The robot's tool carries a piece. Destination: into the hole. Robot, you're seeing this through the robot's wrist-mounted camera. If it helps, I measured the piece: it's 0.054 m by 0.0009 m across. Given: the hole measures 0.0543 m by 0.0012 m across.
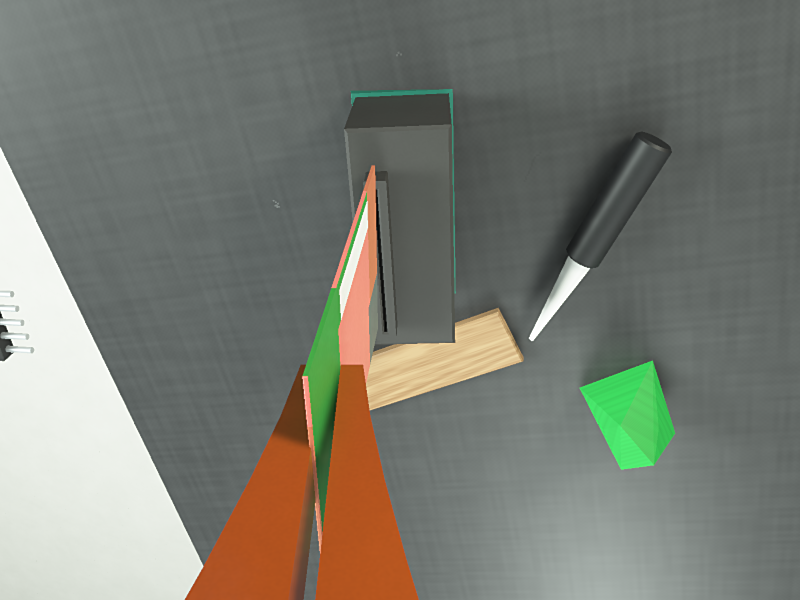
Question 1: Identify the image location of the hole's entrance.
[380, 265]
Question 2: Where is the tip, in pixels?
[375, 252]
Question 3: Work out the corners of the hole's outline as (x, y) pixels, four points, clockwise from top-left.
[373, 193], [377, 193], [387, 330], [383, 330]
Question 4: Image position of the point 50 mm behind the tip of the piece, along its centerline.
[346, 363]
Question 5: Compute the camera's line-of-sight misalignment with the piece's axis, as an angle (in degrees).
32 degrees
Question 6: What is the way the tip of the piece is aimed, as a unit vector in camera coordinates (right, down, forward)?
[0.10, -0.57, 0.82]
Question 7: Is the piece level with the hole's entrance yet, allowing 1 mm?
no
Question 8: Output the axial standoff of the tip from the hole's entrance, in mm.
31.4 mm
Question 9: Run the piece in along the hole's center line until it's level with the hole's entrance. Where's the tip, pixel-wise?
[381, 209]
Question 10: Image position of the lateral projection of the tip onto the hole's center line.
[374, 313]
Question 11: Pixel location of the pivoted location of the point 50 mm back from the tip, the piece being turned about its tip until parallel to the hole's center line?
[360, 350]
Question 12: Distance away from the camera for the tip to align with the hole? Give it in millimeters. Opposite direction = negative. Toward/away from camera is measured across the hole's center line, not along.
20.3
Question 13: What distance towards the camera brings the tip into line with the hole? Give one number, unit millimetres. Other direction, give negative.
-20.3
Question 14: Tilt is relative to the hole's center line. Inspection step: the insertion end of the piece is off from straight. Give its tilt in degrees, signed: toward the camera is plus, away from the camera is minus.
5°
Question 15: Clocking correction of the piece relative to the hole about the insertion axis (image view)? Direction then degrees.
CCW 4 deg
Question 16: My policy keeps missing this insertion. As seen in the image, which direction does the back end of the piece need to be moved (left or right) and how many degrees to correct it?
Right, 3 degrees
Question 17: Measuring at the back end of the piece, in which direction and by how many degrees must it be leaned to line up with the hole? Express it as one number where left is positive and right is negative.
-3°
